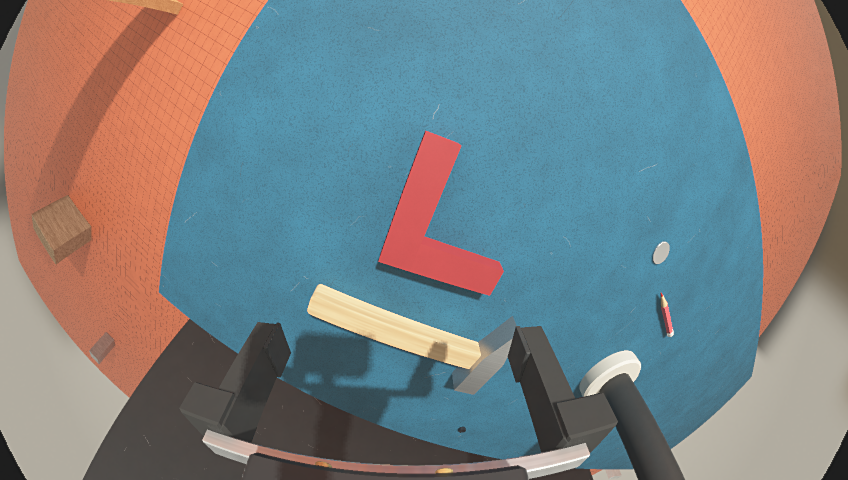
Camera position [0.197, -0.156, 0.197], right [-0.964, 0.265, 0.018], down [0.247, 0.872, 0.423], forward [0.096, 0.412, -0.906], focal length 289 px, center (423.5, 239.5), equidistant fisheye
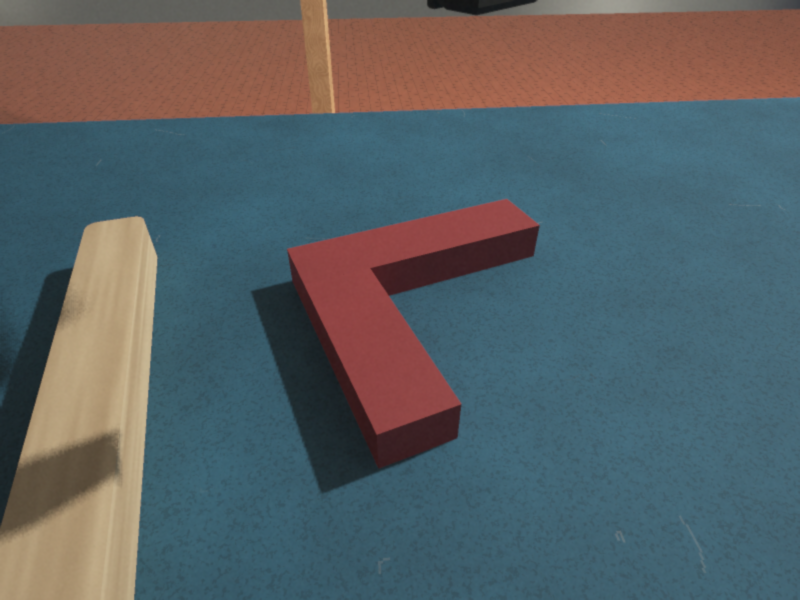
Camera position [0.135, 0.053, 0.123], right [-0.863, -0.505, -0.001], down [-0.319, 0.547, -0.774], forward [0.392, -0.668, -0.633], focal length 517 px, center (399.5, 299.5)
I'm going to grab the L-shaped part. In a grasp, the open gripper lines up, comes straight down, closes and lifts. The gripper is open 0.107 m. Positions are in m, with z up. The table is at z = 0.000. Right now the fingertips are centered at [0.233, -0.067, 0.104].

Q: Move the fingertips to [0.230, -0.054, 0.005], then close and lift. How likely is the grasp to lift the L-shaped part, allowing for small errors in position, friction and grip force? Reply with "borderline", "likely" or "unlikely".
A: unlikely
